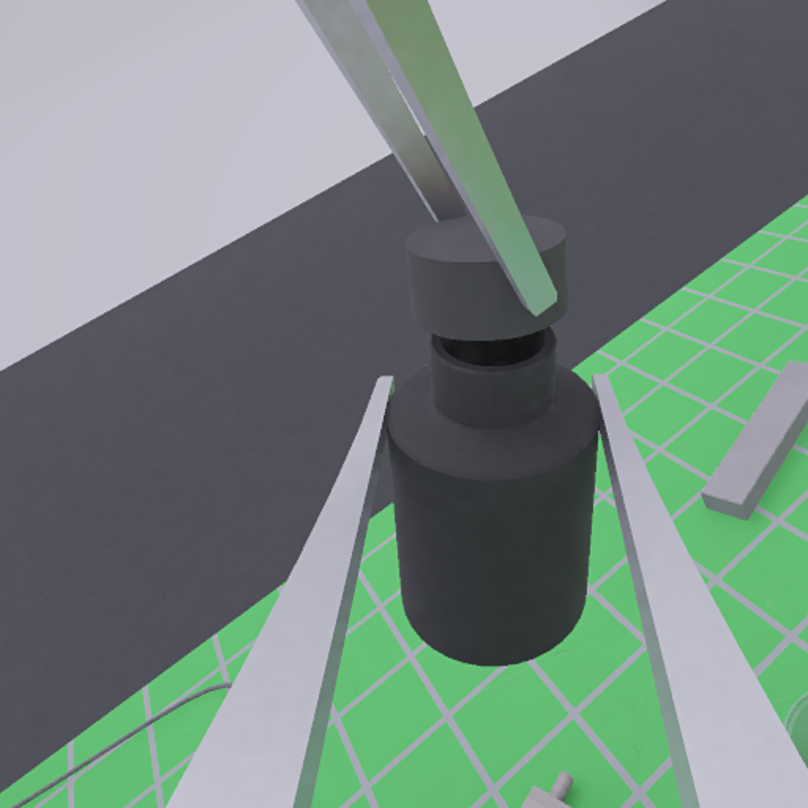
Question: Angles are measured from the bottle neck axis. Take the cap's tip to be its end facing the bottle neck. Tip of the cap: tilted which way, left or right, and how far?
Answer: 3° to the right
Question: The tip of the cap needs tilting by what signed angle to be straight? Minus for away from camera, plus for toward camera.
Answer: -7°
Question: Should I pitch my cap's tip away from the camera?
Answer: Yes.
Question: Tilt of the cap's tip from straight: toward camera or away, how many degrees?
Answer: Toward, 7°
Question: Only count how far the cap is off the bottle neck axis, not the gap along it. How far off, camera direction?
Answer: 2.1 mm too far from the camera.
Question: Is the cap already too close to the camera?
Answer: No
